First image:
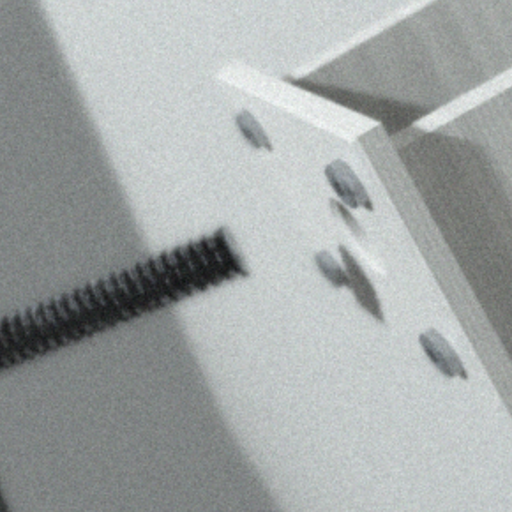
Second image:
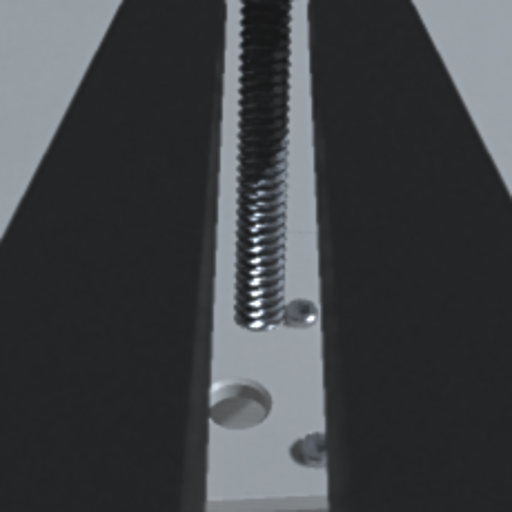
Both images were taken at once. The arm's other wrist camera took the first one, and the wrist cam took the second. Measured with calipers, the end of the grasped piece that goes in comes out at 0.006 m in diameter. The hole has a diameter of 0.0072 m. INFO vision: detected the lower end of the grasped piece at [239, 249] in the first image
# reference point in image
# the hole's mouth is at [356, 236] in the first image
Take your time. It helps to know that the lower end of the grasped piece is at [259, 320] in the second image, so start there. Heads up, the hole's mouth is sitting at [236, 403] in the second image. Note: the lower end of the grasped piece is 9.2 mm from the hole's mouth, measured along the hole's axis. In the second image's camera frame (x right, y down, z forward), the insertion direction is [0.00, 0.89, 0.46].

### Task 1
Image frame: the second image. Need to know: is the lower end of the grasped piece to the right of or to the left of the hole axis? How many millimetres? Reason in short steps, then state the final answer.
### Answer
Tip at [259, 320], hole at [236, 403]
Gap along the axis ≈ 9.2 mm
Pushed straight in, it lands at [259, 379]
Its miss has a component of 22.7 px to the right
Scale that way ≈ 8.47 px/mm
Offset = 22.7 / 8.47 = 2.7 mm
=> Right, 2.7 mm

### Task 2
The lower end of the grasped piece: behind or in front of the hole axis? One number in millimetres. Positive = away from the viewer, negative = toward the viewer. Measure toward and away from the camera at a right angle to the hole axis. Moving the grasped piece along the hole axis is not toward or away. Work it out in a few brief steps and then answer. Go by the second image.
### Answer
The second image: tip at [259, 320], hole at [236, 403]
The first image: tip at [239, 249], hole at [356, 236]
Let g be the gap along the axis, d the offset away from the second image's camera, and s the offset to the right in the second image
s ≈ 2.7 mm
In the second image it looks 9.1 mm out along the axis: 0.71 g + 0.7 d - 0.01 s = 9.1
In the first image it looks 9.4 mm out along the axis: 0.98 g + 0.18 d - 0.1 s = 9.4
Solving: g = 9.2 mm, d = 3.7 mm
=> 3.7

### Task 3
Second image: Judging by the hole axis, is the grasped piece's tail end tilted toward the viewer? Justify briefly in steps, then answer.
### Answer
If it were straight, the grasped piece would be seen about 48° from end-on
It's seen about 62° from end-on
Its tail end leans 62 - 48 = 14° away from the viewer, so its tip points toward the viewer
=> No

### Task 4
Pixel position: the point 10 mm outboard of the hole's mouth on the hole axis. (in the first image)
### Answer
[258, 290]

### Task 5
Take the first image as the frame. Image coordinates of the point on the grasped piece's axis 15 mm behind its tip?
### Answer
[94, 306]

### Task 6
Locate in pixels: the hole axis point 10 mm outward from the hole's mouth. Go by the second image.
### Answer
[235, 337]

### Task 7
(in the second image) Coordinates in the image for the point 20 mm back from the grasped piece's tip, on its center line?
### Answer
[262, 159]

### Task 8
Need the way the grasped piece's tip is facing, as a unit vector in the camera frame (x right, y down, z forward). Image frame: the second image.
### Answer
[-0.02, 0.97, 0.23]

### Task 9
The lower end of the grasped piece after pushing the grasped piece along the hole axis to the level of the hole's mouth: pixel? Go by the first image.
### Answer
[326, 200]

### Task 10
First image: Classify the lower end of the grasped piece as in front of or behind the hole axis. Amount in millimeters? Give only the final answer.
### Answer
Behind, 2.0 mm

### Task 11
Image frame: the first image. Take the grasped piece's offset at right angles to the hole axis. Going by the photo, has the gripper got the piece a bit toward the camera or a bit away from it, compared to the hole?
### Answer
A bit away from the camera, 2.0 mm.

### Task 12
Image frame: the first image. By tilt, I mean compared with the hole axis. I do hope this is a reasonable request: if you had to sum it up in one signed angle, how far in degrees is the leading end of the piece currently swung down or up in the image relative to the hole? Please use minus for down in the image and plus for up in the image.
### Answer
-8°
